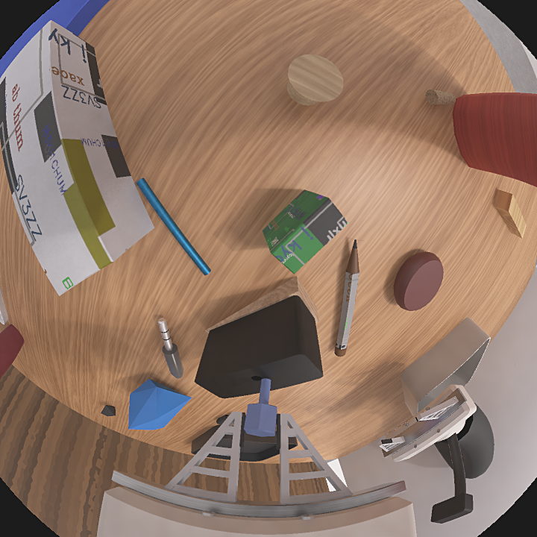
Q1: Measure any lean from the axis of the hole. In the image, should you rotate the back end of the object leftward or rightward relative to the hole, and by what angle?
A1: Rightward, 3°
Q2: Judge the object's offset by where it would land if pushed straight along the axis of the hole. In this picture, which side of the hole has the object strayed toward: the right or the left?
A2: It has strayed toward the right.
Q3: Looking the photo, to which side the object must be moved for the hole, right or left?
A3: Left
